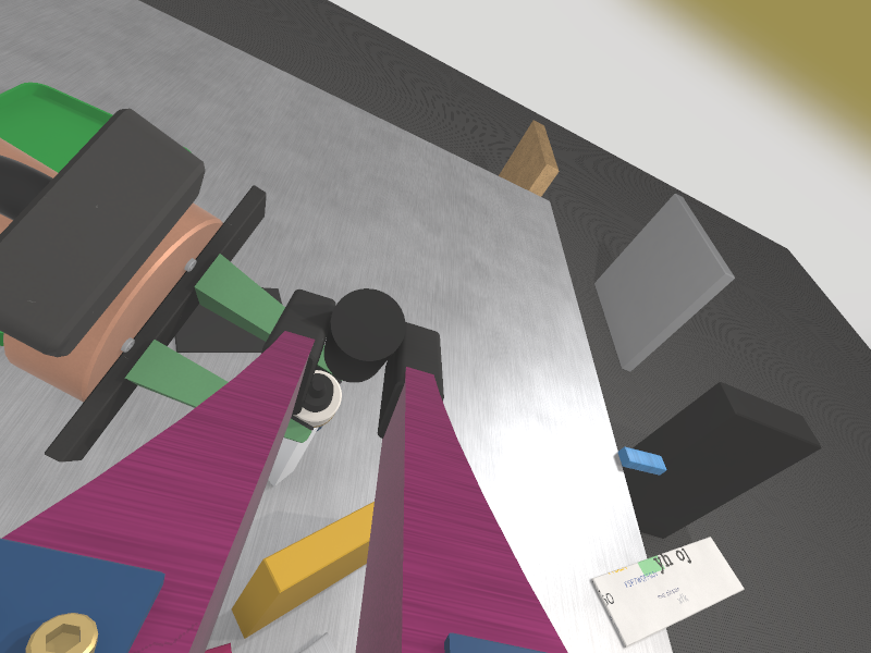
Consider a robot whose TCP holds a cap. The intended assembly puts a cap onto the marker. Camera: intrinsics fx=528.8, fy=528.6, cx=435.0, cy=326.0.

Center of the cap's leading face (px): (354, 353)
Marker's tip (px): (318, 384)
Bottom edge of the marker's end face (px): (318, 390)
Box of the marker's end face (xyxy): [312, 379, 324, 390]
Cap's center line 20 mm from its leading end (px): (362, 335)
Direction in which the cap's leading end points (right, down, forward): [-0.25, 0.25, 0.94]
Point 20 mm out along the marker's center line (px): (321, 374)
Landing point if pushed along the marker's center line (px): (344, 372)
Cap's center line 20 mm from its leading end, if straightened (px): (362, 335)

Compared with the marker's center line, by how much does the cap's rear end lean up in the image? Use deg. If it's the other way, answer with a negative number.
0

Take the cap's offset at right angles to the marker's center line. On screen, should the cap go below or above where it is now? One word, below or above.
below

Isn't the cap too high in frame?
Yes
